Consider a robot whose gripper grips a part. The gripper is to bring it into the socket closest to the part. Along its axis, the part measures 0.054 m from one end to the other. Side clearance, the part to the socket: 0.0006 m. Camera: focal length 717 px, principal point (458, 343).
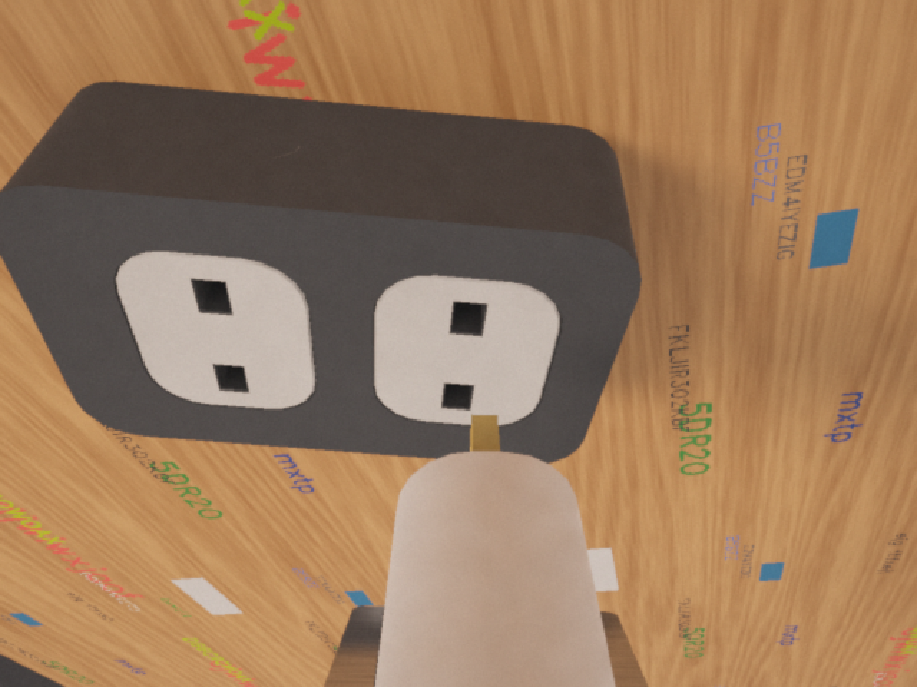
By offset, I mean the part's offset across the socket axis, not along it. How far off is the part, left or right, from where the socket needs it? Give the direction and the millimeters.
4 mm right
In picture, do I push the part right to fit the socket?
No
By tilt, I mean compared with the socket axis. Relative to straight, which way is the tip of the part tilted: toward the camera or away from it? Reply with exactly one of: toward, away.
away
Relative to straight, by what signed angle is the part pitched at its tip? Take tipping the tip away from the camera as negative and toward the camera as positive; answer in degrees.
-19.3°
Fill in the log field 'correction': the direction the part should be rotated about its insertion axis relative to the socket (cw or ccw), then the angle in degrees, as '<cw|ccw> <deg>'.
cw 3.9
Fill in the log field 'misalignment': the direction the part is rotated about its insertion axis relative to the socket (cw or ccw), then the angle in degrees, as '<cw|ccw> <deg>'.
ccw 3.9
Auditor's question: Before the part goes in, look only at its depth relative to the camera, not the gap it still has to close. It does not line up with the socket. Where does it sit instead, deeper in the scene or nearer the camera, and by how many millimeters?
Deeper in the scene, 3 mm
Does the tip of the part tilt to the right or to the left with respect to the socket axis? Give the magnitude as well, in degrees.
Left, 1.4 deg
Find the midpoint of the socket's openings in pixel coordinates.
(462, 360)
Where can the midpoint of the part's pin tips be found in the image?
(480, 484)
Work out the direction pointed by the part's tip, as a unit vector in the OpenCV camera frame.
[0.01, -0.48, 0.88]
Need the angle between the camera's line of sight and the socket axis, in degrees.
49.2 deg
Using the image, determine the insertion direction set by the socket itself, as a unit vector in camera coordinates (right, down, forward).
[0.04, -0.74, 0.67]
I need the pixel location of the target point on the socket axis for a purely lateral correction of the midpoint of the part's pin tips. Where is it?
(457, 475)
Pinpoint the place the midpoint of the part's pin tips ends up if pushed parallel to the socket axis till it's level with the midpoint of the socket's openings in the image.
(482, 370)
